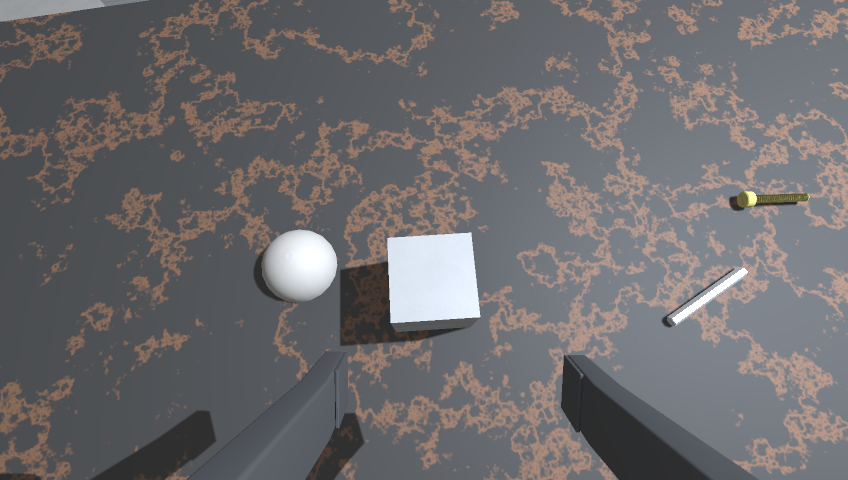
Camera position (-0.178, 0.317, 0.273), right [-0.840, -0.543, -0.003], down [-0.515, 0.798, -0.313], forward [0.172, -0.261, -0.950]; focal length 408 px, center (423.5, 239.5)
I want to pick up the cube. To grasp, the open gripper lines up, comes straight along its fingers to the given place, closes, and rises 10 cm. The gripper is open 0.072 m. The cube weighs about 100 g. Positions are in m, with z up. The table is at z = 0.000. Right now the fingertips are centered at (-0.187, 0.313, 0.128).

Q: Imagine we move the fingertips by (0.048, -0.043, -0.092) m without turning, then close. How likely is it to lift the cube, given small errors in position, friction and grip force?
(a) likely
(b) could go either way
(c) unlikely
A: b

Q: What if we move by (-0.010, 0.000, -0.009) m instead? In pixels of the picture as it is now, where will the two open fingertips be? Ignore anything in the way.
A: (375, 393) and (579, 397)

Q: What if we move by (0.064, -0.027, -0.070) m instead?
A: (306, 265) and (438, 267)

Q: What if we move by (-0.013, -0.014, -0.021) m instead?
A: (405, 364) and (590, 367)

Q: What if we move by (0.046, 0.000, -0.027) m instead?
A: (270, 314) and (442, 316)

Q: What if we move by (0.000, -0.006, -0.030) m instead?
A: (369, 365) and (544, 367)

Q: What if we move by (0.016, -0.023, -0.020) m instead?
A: (358, 305) and (536, 308)
